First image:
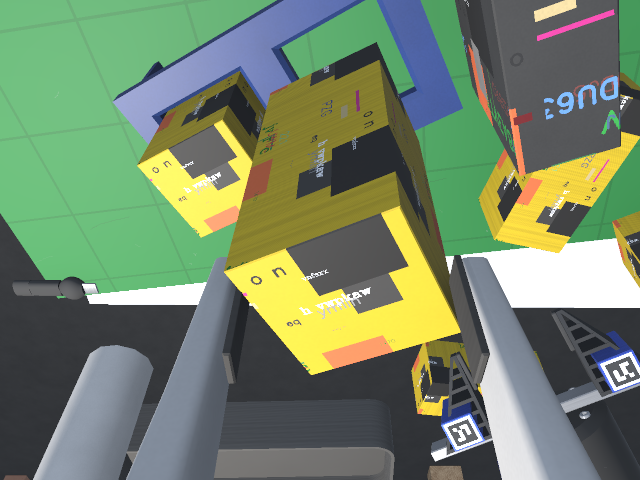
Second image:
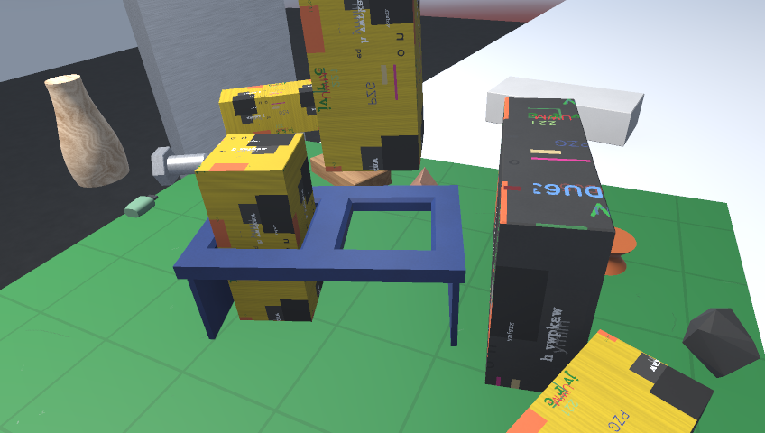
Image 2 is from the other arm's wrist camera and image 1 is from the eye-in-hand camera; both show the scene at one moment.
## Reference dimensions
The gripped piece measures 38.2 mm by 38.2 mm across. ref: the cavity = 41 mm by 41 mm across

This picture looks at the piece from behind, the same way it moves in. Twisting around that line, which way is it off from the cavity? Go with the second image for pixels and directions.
Clockwise.
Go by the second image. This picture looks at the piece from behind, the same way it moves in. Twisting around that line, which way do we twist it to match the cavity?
Counterclockwise.
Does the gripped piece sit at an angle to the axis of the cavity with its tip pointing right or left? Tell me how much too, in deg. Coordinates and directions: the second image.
Right, 1°
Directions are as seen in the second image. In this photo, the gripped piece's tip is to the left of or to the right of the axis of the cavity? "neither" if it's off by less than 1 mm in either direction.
Left
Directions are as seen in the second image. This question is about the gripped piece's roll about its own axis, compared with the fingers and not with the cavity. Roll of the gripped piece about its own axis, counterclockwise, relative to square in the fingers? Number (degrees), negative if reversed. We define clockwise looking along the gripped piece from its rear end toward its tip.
26
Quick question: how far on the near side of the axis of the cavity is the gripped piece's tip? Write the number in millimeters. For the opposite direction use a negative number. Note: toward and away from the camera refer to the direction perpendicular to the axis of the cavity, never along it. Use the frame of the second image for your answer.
0
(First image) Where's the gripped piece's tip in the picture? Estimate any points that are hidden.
(346, 117)
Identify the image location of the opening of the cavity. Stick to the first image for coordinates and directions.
(349, 72)
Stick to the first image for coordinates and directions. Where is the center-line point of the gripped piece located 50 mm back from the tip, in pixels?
(347, 202)
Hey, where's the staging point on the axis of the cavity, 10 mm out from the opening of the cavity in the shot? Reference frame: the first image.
(350, 82)
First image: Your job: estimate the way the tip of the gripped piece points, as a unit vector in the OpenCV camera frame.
[0.02, -0.64, 0.77]
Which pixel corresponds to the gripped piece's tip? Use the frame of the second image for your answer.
(378, 150)
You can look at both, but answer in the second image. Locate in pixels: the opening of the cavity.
(388, 221)
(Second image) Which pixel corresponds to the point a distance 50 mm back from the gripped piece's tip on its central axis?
(367, 30)
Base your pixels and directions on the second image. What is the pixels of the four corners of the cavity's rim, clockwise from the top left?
(351, 199), (431, 199), (431, 247), (338, 246)
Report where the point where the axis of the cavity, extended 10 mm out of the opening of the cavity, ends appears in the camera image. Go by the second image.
(387, 203)
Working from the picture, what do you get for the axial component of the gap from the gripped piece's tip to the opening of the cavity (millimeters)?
37 mm
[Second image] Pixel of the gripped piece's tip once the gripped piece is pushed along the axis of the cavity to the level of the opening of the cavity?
(383, 222)
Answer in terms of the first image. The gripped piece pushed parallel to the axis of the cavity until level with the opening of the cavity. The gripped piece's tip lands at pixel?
(344, 76)
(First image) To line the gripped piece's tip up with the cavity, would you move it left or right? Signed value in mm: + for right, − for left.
2
